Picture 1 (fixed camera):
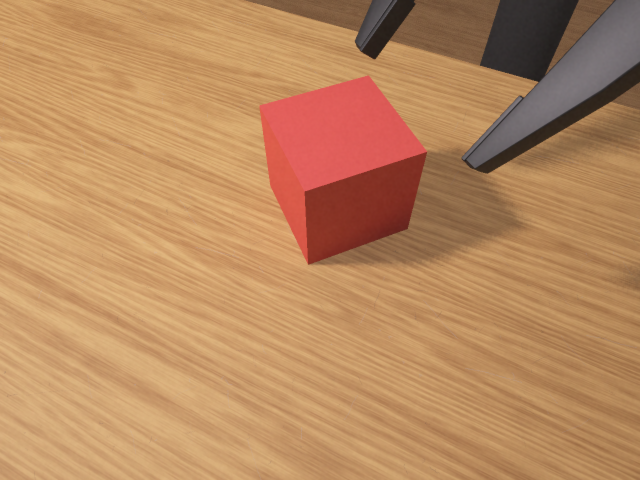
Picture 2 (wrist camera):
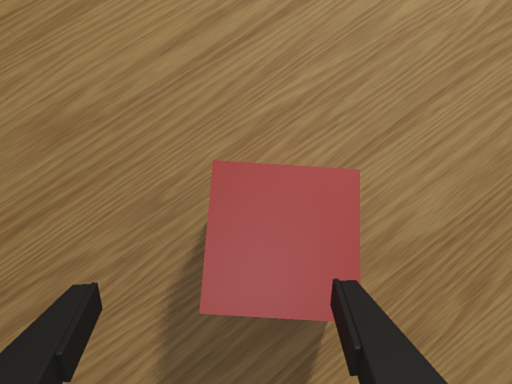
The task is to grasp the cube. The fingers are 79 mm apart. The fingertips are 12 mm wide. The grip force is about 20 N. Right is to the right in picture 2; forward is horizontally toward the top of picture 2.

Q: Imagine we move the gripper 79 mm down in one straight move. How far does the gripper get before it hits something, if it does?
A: About 22 mm
